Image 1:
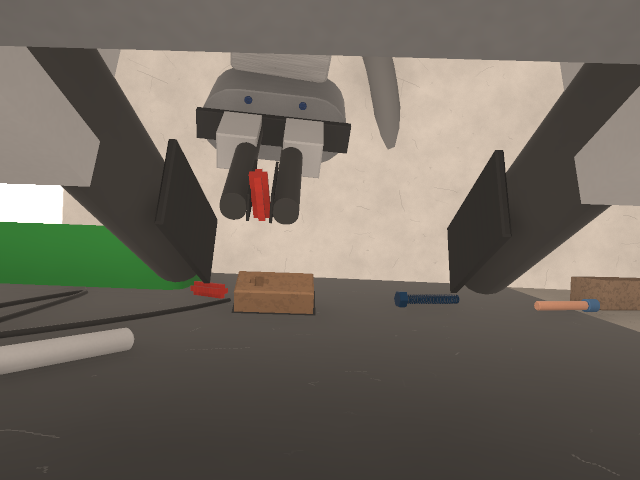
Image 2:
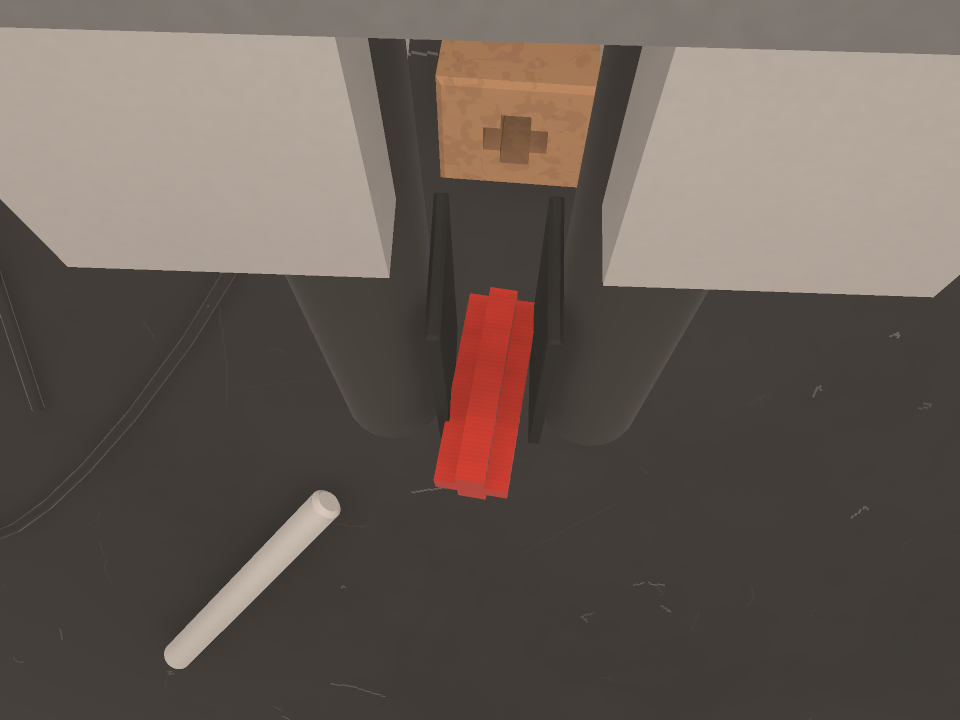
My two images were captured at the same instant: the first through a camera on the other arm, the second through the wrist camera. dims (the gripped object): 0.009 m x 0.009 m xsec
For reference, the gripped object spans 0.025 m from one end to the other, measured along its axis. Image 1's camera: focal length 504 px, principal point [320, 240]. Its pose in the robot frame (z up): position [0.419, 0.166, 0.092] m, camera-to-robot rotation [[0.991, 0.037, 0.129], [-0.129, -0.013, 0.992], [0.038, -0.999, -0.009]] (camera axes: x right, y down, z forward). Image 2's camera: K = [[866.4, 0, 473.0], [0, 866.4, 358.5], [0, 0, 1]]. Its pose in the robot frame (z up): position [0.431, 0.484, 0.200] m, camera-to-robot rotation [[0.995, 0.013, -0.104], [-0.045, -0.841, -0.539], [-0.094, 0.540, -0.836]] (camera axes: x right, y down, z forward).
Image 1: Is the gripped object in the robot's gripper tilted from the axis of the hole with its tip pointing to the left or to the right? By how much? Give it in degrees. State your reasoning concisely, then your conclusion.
Tip at [262, 216]
20 mm back along its center line: [259, 182]
If it were straight, that would be at [262, 179]
The difference has a component of 3.6 px to the left
At about 2.02 px/mm, that's 3.6 / 2.02 = 1.8 mm
Its tail end leans asin(1.8 / 20) = 5° that way, so its tip points to the right
So: right, 5°
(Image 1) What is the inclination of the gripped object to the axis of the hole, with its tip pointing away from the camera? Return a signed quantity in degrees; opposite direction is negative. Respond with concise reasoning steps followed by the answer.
Tip at [262, 216]
20 mm back along its center line: [259, 182]
If it were straight, that would be at [262, 179]
The difference has a component of 2.3 px nearer to the camera
At about 0.68 px/mm, that's 2.3 / 0.68 = 3.4 mm
Its tail end leans asin(3.4 / 20) = 10° that way, so its tip points further from the camera
So: 10
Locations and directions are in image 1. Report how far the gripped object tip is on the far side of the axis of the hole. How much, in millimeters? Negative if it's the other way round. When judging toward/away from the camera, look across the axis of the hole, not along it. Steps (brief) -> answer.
Image 1: tip at [262, 216], hole at [259, 281]
Image 2: tip at [503, 303], hole at [515, 140]
Let g be the gap along the axis, d the offset away from image 1's camera, and s the offset to the right in image 1
s ≈ 1.6 mm
In image 1 it looks 33.6 mm out along the axis: 0.86 g + 0.51 d = 33.6
In image 2 it looks 20.9 mm out along the axis: 0.7 g - 0.71 d - 0.09 s = 20.9
Solving: g = 35.7 mm, d = 5.6 mm
So: 5.6
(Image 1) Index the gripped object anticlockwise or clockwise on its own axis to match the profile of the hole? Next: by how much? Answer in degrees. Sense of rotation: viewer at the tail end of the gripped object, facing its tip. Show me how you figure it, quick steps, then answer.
Across its tip, its midline runs from [253, 216] to [271, 215]
Matched to the hole, that would run from [253, 216] to [271, 215]
So it's rolled about 0°
So: 0°
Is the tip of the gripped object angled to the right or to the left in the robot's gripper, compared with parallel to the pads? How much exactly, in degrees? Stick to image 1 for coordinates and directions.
right, 8°
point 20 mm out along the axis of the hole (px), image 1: [259, 248]
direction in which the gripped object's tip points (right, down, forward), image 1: [0.02, 0.80, 0.59]
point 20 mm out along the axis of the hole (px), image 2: [504, 238]
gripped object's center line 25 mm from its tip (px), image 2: [470, 488]
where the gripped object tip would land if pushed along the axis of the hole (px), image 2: [523, 113]
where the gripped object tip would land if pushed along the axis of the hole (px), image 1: [262, 275]
